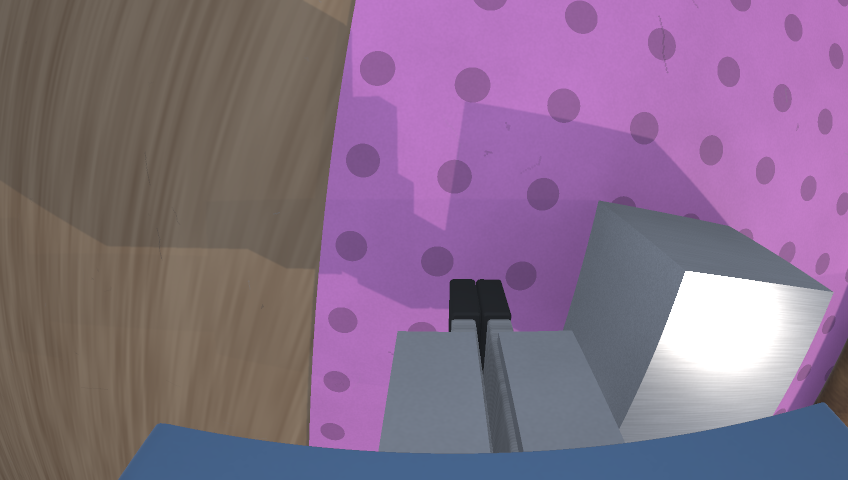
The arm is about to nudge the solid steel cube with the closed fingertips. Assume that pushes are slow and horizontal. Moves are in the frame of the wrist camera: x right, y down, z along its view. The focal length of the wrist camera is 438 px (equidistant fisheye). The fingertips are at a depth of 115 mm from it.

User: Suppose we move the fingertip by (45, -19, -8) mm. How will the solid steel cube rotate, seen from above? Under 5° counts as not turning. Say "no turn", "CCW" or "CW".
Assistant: CW
